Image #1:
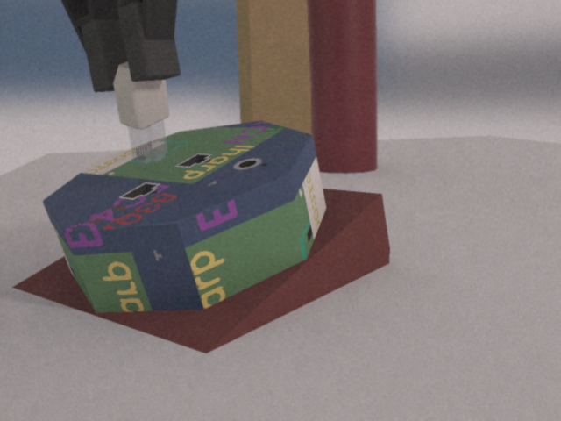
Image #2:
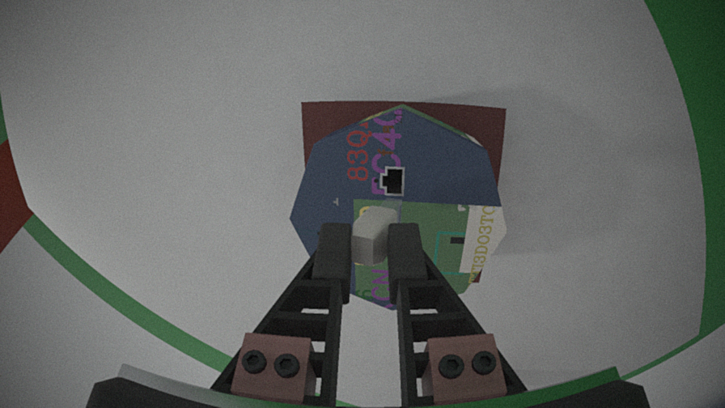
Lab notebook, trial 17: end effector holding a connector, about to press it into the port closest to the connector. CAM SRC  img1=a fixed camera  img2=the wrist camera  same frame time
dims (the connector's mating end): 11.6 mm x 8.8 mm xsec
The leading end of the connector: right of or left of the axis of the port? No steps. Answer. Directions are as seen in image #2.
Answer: Right
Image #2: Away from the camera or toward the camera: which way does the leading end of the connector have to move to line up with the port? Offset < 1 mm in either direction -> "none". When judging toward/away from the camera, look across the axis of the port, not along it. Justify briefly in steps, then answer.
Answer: Image #2: tip at (394, 210), port at (394, 181)
Image #1: tip at (150, 156), port at (139, 190)
Let g be the gap along the axis, d the offset away from image #2's camera, and s the offset to the right in image #2
s ≈ 2.1 mm
In image #2 it looks 12.6 mm out along the axis: 0.32 g + 0.95 d - 0.02 s = 12.6
In image #1 it looks 11.2 mm out along the axis: 0.95 g + 0.15 d + 0.28 s = 11.2
Solving: g = 9.6 mm, d = 10.1 mm
=> Toward
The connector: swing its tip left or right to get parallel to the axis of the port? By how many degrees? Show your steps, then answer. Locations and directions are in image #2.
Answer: Tip at (394, 210)
30 mm back along its center line: (368, 242)
If it were straight, that would be at (388, 245)
The difference has a component of 20.3 px left
At about 2.86 px/mm, that's 20.3 / 2.86 = 7.1 mm
Its tail end leans asin(7.1 / 30) = 14° that way, so its tip points right
=> 14 degrees left
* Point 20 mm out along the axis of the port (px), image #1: (122, 140)
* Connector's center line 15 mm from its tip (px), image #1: (145, 119)
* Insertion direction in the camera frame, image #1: [0.20, 0.89, 0.40]
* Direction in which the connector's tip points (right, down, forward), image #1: [0.01, 0.84, 0.54]
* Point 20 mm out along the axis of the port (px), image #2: (391, 197)
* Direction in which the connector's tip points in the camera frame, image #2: [0.39, -0.36, 0.85]
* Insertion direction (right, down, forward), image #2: [0.16, -0.39, 0.91]
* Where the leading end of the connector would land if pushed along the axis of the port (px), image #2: (395, 202)
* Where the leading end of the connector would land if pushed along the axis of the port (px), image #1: (158, 179)
